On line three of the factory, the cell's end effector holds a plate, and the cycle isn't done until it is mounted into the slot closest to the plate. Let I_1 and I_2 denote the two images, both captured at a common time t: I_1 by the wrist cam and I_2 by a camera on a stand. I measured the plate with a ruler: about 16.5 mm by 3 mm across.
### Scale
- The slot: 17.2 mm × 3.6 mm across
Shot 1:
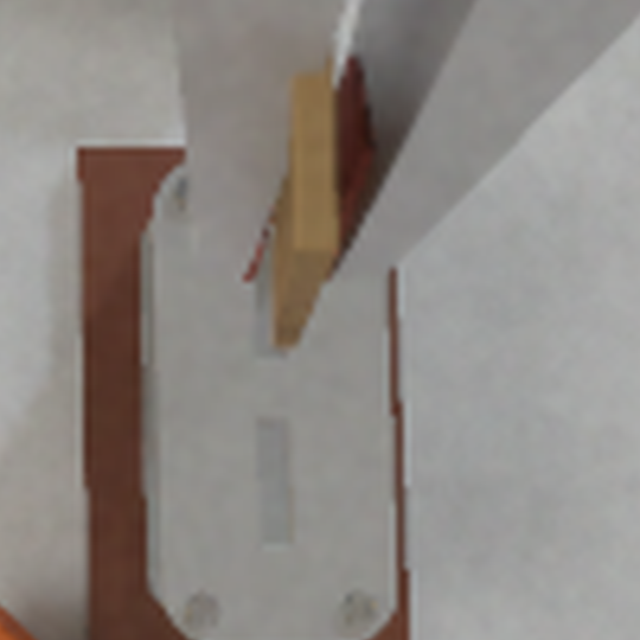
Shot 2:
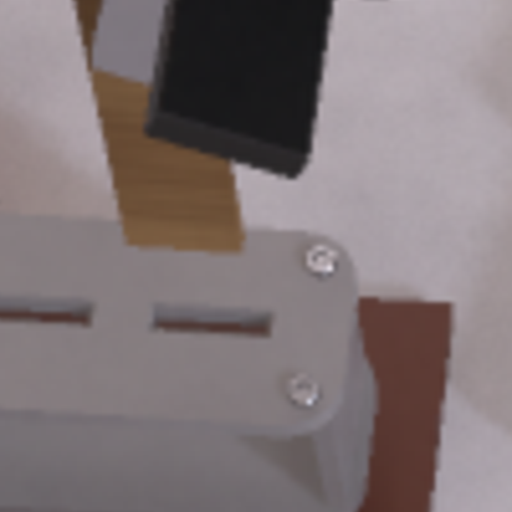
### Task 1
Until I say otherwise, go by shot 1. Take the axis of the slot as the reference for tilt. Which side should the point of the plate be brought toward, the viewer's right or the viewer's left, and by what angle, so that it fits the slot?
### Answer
The viewer's left, 7°

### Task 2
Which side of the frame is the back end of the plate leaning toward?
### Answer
Left

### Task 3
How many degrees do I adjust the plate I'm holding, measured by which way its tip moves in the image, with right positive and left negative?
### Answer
-7°
